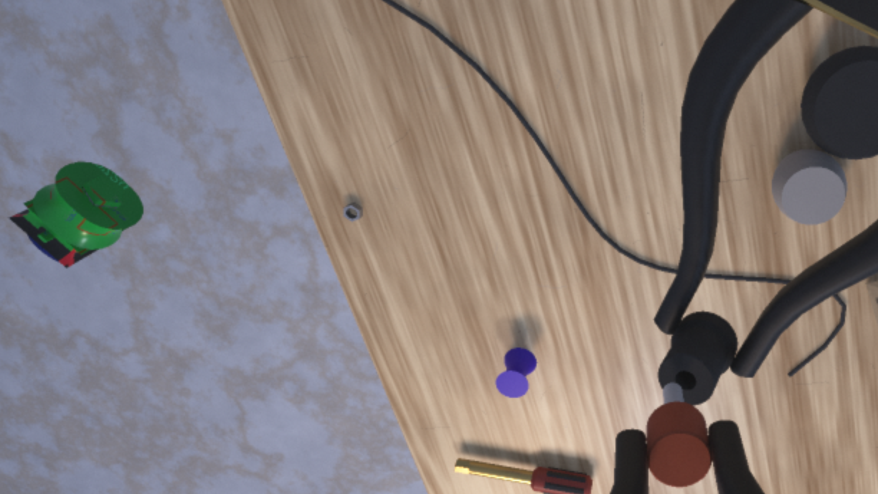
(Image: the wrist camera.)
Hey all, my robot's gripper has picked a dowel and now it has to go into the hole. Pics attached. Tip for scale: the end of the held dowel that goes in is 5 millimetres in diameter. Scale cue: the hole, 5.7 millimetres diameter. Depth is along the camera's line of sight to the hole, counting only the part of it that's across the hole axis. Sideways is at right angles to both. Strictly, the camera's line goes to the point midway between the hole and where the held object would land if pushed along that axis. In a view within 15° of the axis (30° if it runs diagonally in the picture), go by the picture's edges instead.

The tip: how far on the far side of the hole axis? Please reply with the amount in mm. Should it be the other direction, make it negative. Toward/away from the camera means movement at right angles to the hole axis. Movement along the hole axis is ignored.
2.8

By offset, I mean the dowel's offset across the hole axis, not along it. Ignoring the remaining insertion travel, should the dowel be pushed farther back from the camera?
No.

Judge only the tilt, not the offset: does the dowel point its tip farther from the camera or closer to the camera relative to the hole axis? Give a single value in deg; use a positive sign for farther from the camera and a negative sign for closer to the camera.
12

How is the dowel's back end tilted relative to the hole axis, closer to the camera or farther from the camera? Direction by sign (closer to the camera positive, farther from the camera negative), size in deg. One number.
12

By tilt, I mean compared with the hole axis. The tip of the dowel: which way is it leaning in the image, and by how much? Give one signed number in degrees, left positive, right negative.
16°

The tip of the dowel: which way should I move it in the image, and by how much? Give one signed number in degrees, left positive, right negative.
-16°

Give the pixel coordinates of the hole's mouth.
[685, 380]

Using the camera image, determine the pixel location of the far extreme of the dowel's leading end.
[669, 396]

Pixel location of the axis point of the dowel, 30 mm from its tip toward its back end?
[679, 459]

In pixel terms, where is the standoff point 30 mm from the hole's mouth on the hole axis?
[649, 450]

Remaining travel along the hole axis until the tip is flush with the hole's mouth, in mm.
2.7 mm

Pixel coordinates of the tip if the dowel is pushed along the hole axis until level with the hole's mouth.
[675, 384]

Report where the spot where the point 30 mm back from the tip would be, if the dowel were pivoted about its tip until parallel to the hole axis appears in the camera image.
[633, 462]
